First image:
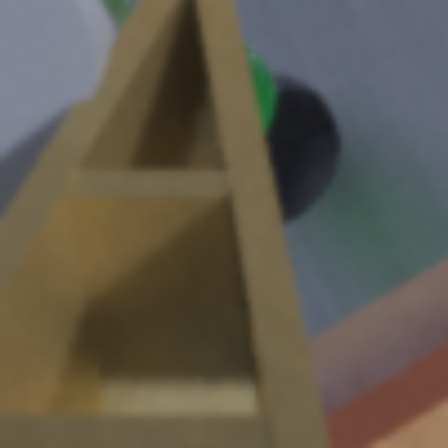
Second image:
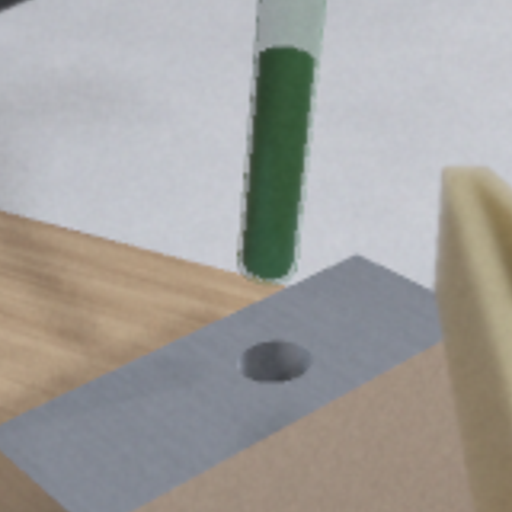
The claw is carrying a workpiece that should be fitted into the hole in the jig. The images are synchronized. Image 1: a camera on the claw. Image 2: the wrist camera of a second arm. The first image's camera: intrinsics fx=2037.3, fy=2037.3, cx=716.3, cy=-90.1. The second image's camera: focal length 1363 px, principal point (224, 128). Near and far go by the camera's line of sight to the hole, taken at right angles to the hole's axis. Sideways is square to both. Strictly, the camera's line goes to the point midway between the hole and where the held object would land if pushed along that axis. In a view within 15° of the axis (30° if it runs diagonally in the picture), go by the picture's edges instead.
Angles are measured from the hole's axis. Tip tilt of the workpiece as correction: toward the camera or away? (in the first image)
As correction, the tip should be tilted 10° toward the camera.
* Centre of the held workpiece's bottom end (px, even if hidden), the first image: (207, 98)
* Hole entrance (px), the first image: (261, 149)
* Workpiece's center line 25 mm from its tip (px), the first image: (143, 93)
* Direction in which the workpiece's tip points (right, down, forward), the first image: [-0.10, 0.10, 0.99]
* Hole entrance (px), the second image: (274, 361)
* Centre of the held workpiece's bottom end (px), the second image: (266, 269)
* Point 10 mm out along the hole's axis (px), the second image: (270, 308)
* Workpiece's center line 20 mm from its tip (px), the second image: (276, 163)
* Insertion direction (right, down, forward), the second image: [0.08, 0.92, 0.39]
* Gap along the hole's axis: 17 mm
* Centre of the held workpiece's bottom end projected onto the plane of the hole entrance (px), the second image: (273, 357)
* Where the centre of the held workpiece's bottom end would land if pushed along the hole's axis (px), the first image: (262, 133)
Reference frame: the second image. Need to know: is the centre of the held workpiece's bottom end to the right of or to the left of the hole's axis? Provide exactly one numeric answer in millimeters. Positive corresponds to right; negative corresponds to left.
0
